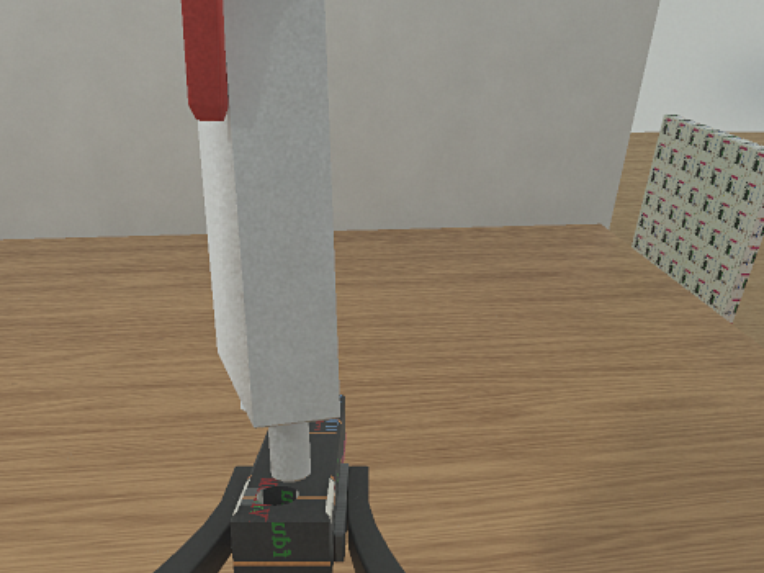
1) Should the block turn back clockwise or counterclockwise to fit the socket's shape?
clockwise

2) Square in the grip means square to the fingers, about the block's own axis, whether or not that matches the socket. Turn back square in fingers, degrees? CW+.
+18.3°

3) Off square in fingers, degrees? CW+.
-18.3°

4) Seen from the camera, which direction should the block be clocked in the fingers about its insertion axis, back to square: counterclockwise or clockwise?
clockwise

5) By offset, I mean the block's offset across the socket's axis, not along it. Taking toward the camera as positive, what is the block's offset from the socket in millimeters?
5.2 mm

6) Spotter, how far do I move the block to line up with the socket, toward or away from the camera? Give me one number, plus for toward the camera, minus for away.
-5.2 mm

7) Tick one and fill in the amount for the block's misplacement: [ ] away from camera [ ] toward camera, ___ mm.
Toward camera, 5.2 mm

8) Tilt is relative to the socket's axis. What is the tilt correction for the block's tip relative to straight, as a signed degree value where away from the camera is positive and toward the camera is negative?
+2.7°

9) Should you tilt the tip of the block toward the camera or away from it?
away

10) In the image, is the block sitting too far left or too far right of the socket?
Left

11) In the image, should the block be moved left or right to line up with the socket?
Right

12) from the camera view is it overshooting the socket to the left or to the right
to the left
